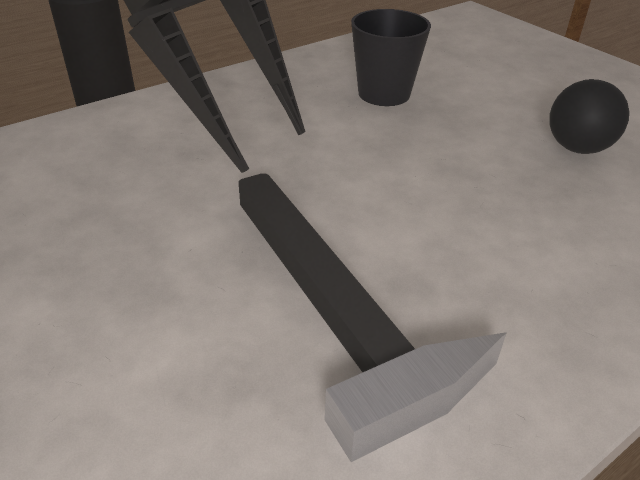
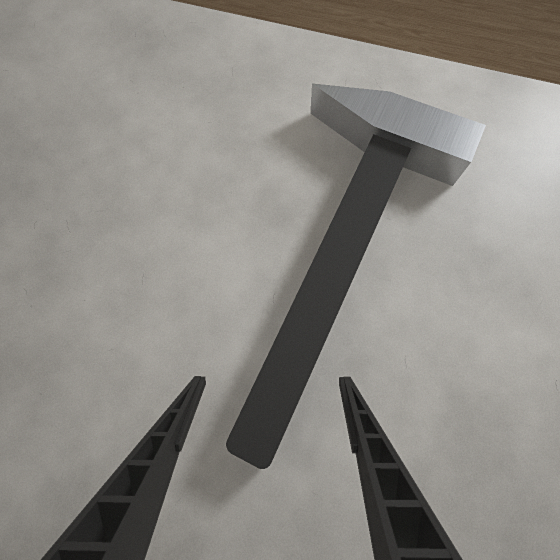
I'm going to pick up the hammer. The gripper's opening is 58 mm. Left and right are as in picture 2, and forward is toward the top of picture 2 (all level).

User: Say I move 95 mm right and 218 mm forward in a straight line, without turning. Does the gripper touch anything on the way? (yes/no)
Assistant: no
